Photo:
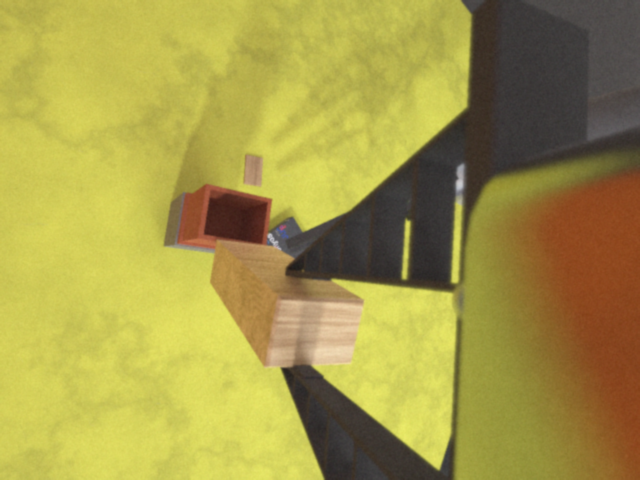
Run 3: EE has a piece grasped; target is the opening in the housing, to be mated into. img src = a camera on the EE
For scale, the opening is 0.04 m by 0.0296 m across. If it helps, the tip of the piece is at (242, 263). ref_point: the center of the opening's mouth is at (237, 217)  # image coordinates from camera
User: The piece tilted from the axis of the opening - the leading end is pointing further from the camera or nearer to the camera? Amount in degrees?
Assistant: Further, 4.3 degrees
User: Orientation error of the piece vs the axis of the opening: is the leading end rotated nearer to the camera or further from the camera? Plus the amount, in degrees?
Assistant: Further, 4.3 degrees
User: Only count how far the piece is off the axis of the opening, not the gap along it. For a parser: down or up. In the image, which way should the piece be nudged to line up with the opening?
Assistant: up
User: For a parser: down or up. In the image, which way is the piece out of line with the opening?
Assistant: down
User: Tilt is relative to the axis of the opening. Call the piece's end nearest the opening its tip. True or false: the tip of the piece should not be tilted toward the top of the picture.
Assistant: True
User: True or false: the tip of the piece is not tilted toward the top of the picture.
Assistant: False
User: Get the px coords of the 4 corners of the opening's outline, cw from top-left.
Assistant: (210, 189), (268, 202), (262, 244), (203, 234)
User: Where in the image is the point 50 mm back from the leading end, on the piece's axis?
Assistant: (266, 285)
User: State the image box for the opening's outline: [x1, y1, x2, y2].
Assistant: [203, 189, 268, 244]
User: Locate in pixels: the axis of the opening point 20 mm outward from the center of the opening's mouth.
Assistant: (247, 214)
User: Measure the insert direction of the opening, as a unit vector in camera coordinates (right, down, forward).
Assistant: [-0.50, 0.03, 0.86]
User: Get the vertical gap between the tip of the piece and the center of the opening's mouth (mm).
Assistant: 5.1 mm
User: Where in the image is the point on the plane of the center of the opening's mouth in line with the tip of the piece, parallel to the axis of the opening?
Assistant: (239, 263)
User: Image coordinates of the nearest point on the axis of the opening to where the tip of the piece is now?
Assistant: (239, 216)
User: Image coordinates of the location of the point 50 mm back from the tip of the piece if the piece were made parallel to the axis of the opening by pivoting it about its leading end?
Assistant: (271, 265)
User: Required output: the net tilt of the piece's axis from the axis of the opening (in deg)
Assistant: 12.7 degrees
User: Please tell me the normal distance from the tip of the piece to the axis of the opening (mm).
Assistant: 30.4 mm
